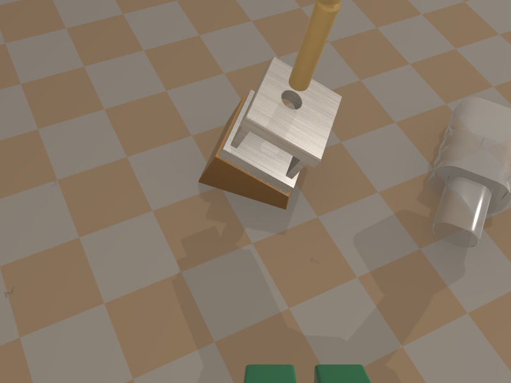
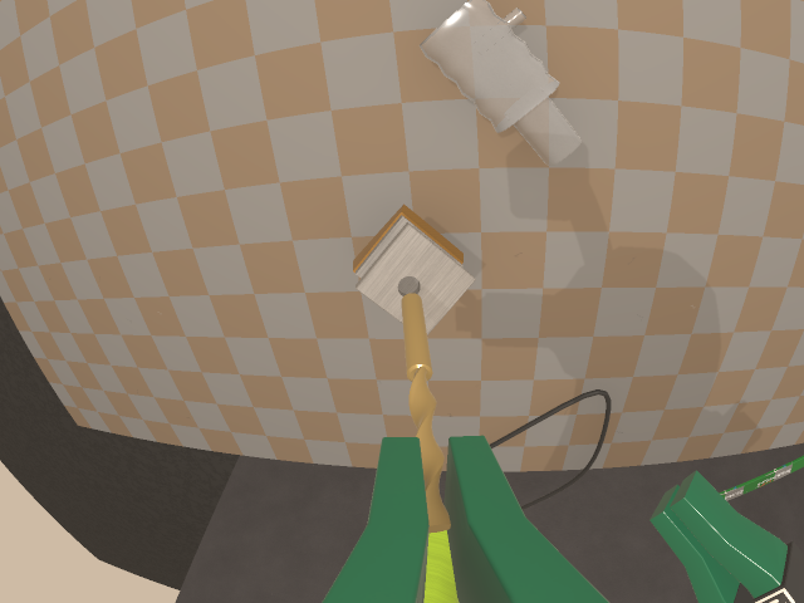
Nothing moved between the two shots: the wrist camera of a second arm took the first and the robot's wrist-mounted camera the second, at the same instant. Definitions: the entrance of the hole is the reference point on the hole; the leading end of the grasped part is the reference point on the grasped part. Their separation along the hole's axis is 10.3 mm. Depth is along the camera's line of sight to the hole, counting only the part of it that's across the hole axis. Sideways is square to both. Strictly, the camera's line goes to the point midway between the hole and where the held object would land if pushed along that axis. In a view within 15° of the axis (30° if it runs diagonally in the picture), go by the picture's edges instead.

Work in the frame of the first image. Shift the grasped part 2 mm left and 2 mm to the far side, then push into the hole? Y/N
No. That move goes the wrong way. Swing the grasped part's rear end 11° right and 9° to the far side, pivoting on its leading end. Shift the grasped part 2 mm right and 2 mm to the far side. Then guide it straight in.
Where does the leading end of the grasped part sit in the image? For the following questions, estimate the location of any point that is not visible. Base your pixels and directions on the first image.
[298, 83]
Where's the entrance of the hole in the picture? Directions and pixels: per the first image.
[291, 99]
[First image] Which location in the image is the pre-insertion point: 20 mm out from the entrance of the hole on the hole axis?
[316, 68]
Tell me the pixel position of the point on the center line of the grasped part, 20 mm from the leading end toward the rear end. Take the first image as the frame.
[311, 48]
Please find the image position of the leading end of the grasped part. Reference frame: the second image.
[411, 300]
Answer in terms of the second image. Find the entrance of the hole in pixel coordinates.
[409, 287]
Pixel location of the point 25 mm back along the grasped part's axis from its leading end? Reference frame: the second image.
[416, 341]
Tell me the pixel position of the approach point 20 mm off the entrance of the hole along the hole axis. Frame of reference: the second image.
[415, 302]
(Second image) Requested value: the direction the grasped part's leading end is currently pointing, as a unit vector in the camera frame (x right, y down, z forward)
[-0.02, -0.54, 0.84]
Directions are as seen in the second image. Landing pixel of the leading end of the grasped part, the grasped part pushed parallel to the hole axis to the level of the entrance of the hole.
[408, 293]
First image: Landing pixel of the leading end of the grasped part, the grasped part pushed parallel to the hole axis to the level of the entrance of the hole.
[286, 99]
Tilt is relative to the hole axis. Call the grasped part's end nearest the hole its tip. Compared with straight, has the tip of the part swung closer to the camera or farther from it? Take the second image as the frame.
closer
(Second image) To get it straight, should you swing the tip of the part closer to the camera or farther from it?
farther
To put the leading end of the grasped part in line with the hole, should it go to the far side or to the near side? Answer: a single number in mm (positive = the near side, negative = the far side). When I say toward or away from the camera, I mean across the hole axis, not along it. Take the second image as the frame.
2
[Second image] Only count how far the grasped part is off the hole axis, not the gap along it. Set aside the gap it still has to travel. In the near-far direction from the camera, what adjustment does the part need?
Move it nearer the camera.
